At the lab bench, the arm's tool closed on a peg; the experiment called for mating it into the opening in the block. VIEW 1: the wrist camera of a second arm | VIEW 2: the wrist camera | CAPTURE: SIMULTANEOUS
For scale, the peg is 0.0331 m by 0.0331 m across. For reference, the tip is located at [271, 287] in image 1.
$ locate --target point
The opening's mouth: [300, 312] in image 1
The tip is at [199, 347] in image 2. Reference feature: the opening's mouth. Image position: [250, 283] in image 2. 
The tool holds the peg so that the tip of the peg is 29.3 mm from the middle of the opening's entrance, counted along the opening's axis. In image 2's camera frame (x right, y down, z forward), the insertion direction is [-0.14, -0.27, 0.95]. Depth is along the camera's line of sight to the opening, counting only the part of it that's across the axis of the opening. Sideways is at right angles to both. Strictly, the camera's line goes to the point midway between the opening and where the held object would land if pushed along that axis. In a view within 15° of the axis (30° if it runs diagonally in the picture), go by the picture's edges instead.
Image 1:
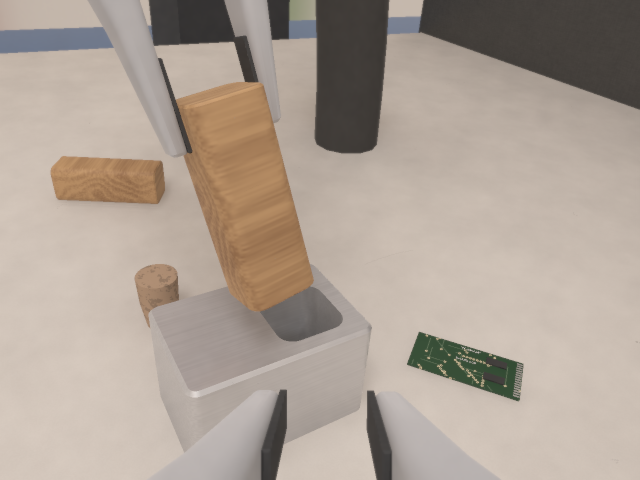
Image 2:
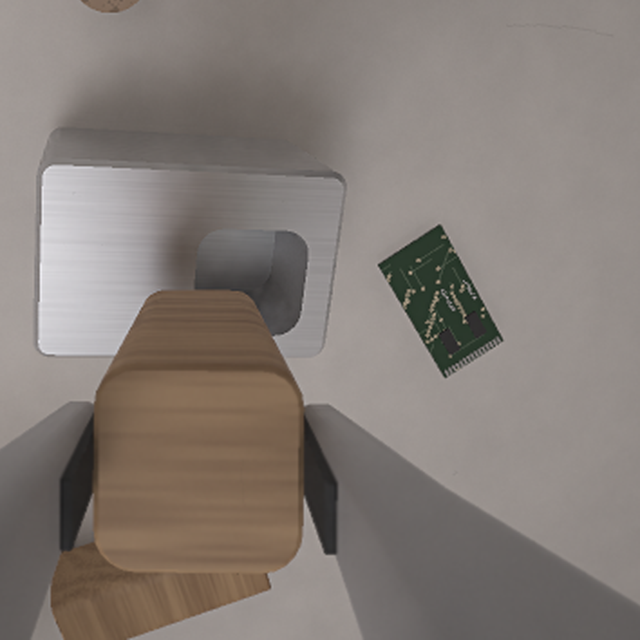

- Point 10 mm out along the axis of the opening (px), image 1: [300, 297]
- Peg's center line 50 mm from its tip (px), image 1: [241, 187]
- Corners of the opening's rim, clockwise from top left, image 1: [252, 301], [313, 283], [349, 322], [284, 346]
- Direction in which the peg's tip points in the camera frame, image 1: [0.22, 0.88, 0.41]
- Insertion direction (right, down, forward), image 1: [-0.06, 0.84, 0.54]
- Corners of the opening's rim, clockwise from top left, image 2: [199, 227], [311, 231], [298, 336], [190, 335]
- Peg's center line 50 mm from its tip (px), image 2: [198, 397]
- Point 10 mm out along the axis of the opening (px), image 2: [257, 295]
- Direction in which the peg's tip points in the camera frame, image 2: [0.02, -0.01, 1.00]
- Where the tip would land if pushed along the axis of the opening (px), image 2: [185, 306]
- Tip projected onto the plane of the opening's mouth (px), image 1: [271, 334]
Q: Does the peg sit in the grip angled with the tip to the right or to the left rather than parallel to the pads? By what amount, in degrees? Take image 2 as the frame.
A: 0°
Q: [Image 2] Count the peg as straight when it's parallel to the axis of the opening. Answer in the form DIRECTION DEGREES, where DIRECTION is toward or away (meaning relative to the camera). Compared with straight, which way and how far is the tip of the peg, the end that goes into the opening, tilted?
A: away 17
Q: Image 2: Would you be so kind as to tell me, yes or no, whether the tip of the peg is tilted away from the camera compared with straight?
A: Yes
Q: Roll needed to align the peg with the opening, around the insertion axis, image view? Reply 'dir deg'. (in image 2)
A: cw 3
